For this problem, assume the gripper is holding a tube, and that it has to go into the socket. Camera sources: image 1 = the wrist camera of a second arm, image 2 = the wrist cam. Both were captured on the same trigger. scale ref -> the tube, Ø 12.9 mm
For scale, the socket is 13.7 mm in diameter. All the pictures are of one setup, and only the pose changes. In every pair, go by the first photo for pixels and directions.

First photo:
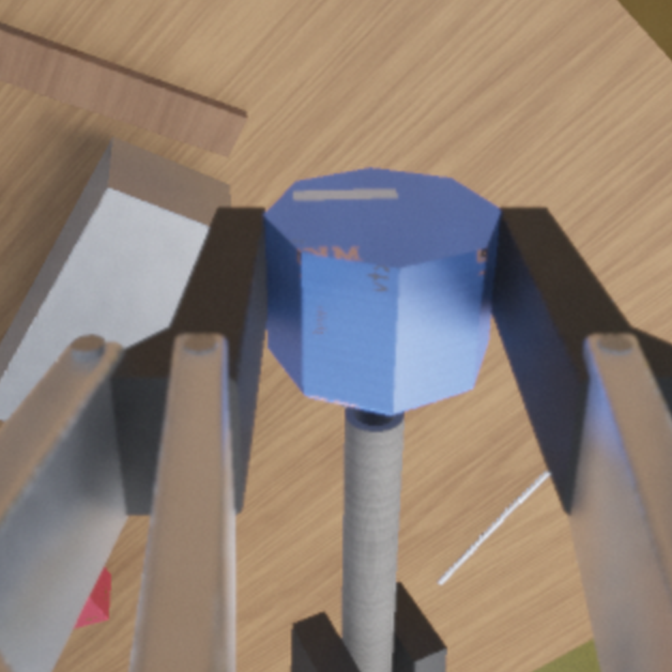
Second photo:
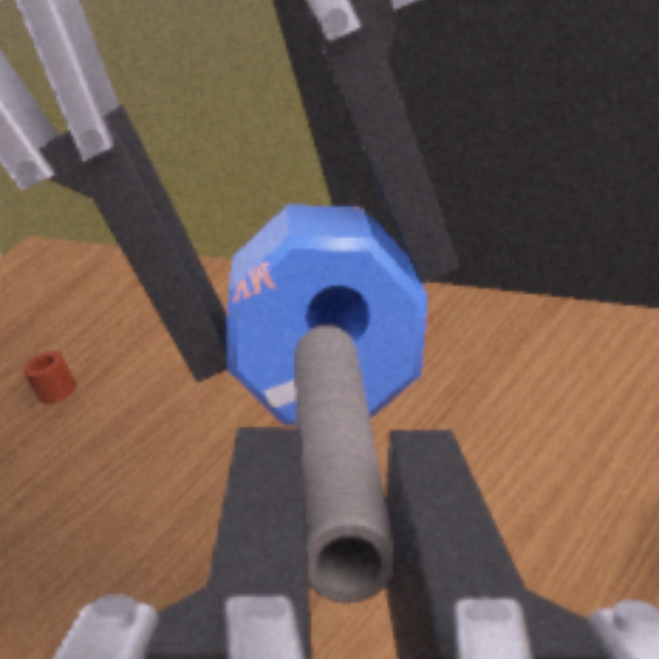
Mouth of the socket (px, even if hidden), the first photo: [398, 362]
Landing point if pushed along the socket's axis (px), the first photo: [376, 356]
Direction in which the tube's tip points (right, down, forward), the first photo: [0.00, -0.89, -0.45]

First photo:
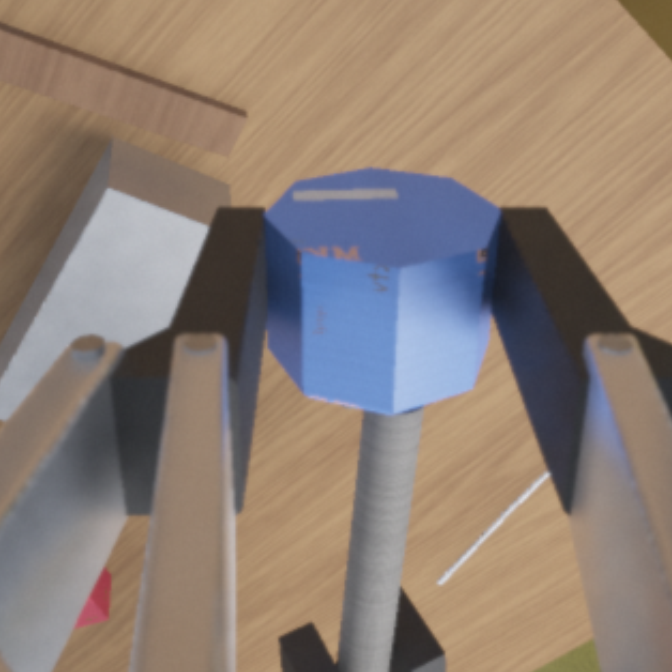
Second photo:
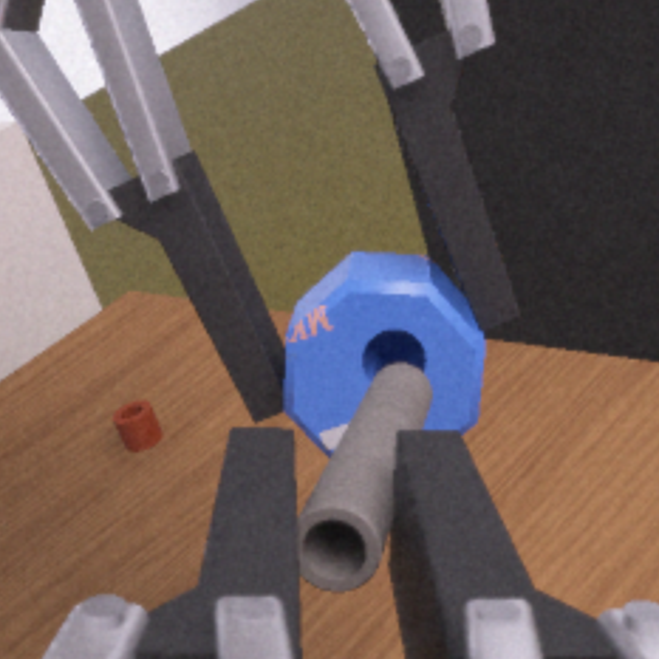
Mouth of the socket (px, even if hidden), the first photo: [398, 362]
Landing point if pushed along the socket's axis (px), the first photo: [396, 351]
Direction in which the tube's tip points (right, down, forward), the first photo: [0.08, -0.93, -0.36]

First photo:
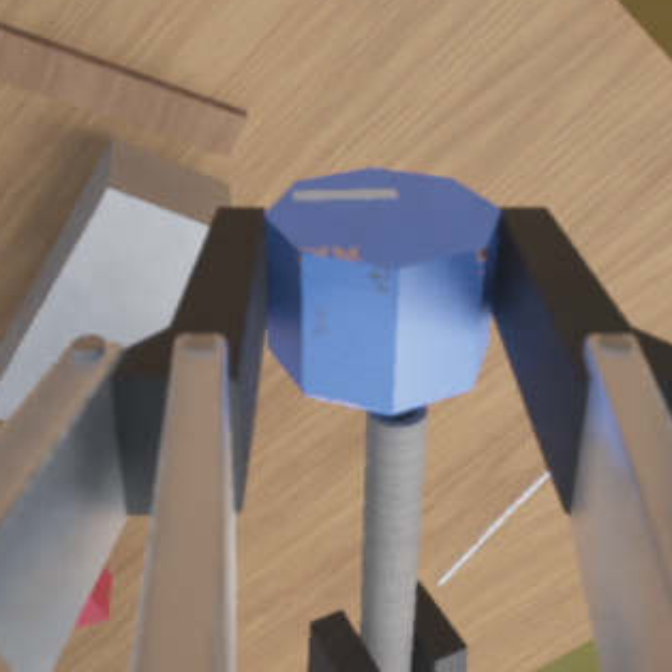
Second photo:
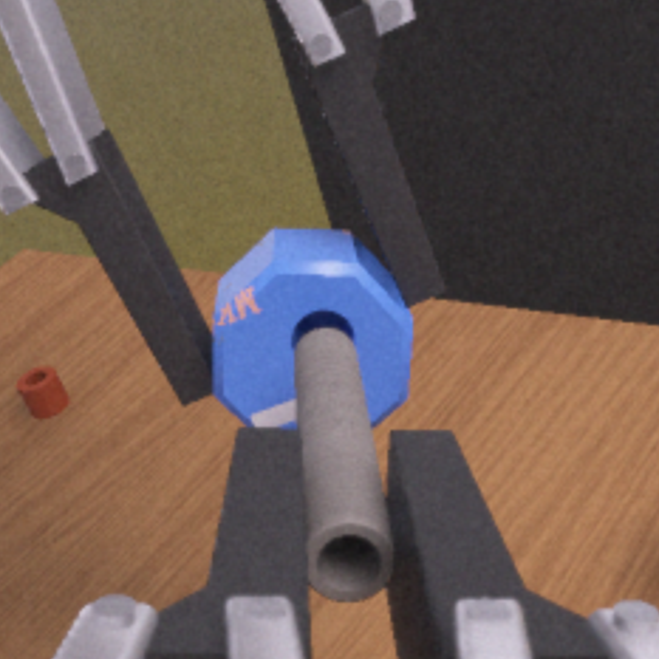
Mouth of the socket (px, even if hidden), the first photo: [398, 362]
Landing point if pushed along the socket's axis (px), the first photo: [398, 362]
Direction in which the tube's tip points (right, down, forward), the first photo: [0.00, -0.89, -0.45]

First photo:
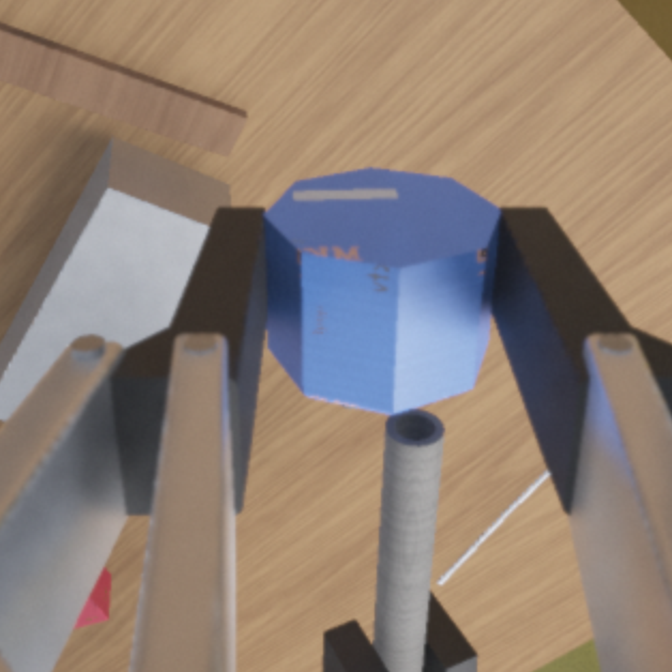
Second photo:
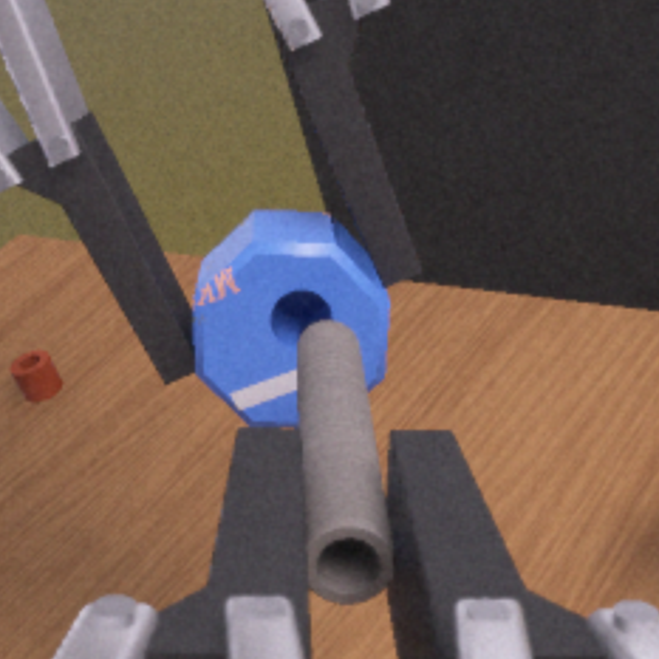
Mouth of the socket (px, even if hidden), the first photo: [398, 362]
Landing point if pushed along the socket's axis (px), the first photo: [419, 355]
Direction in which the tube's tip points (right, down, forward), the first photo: [0.01, -0.89, -0.46]

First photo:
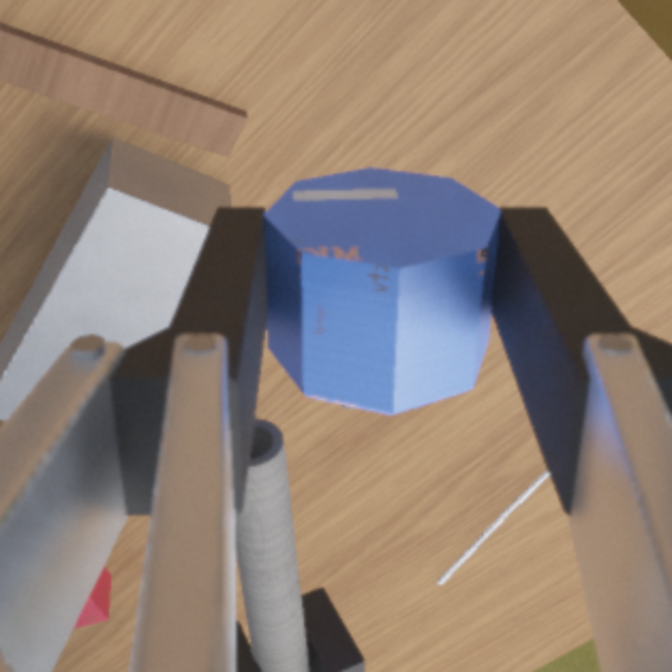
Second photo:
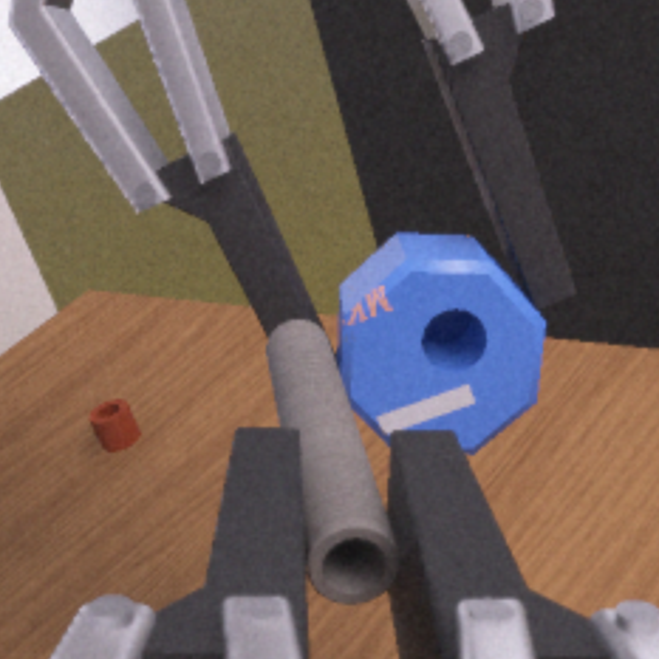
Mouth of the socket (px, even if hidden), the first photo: [398, 362]
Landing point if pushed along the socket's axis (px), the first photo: [249, 403]
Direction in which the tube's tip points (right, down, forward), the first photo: [-0.05, -0.84, -0.55]

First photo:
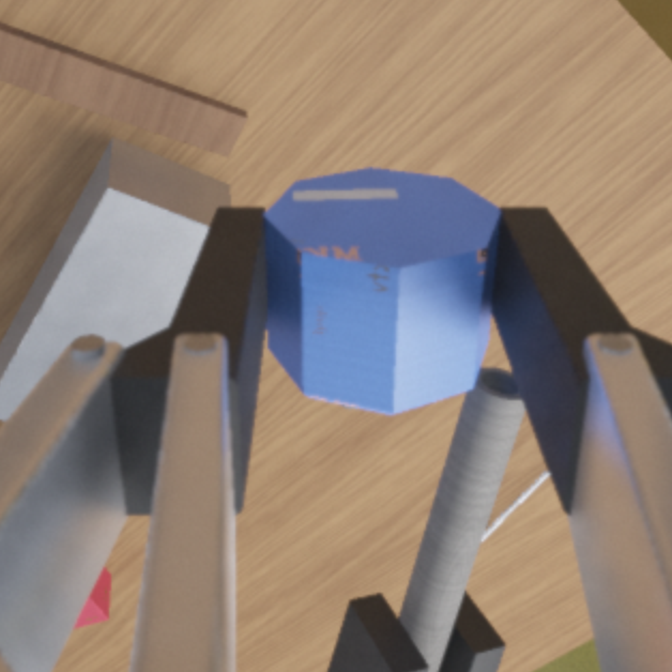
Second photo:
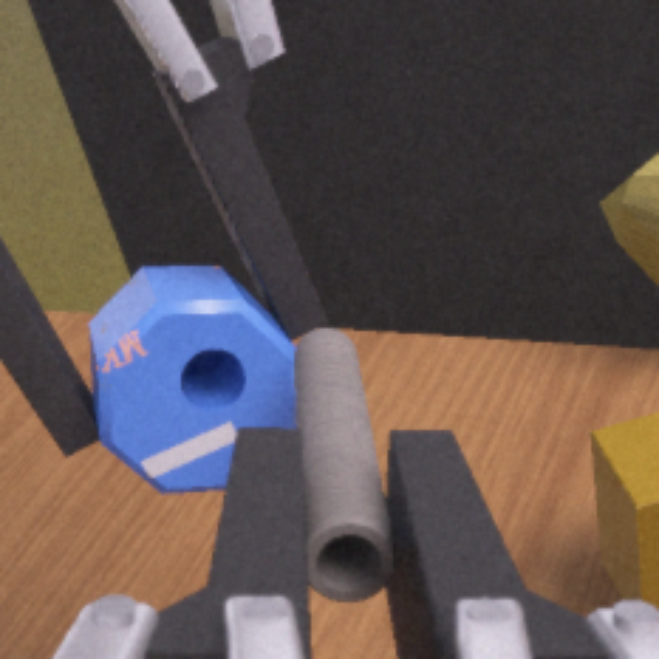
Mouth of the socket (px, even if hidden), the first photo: [398, 362]
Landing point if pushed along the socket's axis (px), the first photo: [504, 351]
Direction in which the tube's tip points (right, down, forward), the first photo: [0.19, -0.90, -0.38]
